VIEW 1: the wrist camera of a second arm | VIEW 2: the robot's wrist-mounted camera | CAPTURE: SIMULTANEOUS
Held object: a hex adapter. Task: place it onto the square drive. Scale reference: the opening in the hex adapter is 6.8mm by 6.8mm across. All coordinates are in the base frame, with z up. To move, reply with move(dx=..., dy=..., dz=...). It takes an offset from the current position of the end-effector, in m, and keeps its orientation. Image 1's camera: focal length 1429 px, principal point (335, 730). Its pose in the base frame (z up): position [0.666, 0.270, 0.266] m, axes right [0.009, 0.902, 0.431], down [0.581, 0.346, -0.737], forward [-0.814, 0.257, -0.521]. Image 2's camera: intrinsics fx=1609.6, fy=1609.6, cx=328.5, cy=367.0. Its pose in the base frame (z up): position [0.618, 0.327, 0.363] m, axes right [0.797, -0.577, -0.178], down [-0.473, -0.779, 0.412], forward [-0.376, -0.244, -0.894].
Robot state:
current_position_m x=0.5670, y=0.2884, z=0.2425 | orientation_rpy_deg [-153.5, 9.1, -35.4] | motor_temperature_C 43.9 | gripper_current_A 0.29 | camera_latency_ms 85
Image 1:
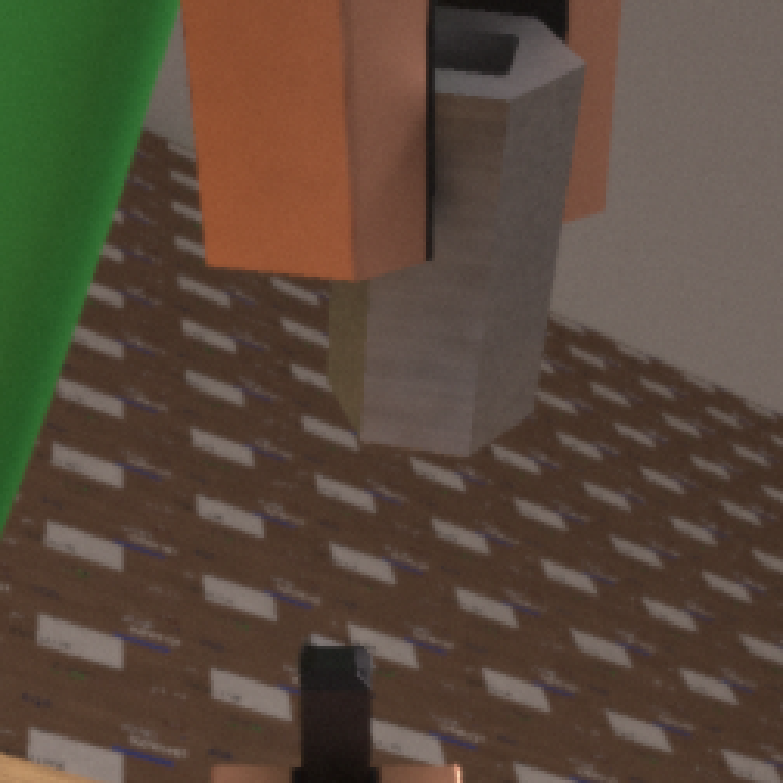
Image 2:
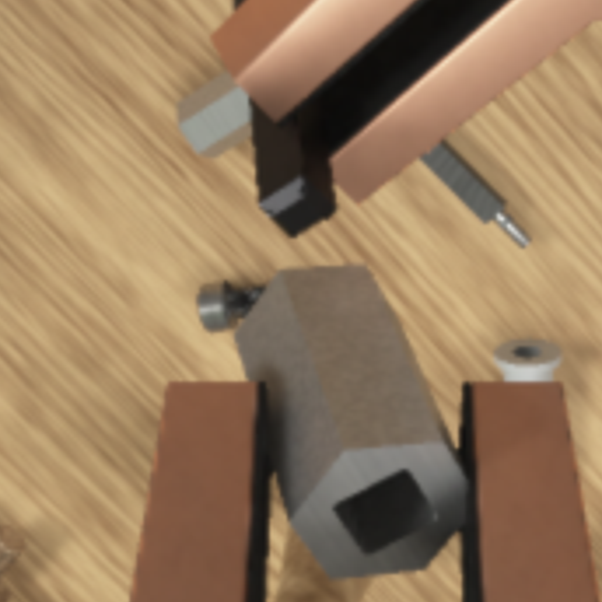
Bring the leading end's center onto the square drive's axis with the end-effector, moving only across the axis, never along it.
move(dx=-0.0050, dy=-0.0063, dz=-0.0030)
